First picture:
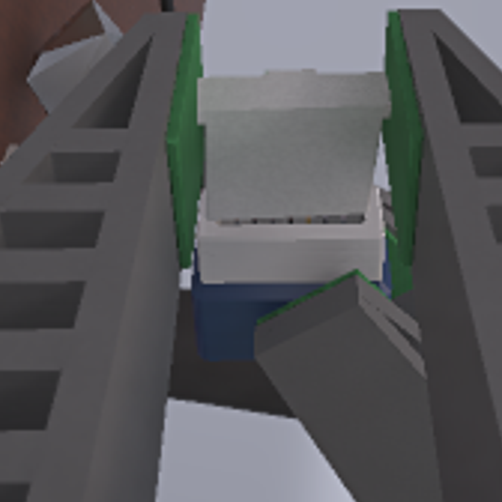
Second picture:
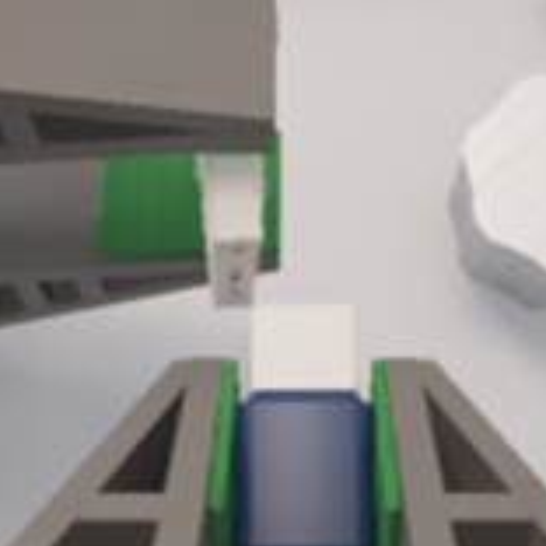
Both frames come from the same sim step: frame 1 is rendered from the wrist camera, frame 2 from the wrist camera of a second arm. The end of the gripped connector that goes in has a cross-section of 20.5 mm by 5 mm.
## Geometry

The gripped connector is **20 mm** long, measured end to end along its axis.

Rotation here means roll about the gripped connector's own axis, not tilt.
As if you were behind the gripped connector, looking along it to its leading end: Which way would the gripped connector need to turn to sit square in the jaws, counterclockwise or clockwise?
clockwise
